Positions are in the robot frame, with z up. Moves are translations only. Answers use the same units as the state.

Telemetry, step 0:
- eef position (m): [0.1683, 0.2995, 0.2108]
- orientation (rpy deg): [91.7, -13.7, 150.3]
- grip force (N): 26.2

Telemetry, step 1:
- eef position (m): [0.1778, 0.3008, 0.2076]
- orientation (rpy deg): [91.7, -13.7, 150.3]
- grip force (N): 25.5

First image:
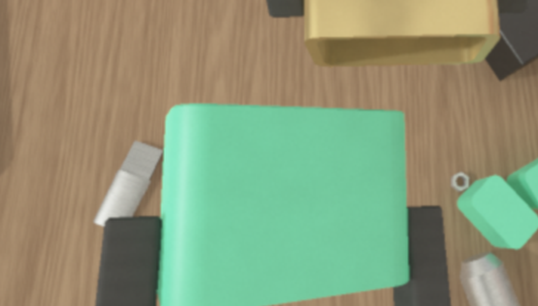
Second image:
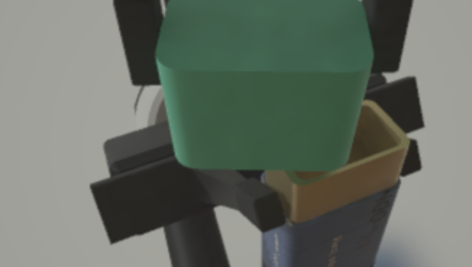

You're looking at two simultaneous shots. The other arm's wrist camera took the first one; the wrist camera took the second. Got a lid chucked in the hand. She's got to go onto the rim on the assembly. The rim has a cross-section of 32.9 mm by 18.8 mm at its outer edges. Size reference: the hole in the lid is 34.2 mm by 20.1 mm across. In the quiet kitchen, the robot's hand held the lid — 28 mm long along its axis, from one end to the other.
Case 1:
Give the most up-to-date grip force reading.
25.5 N

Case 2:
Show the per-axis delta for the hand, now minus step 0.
[0.0095, 0.0013, -0.0032]
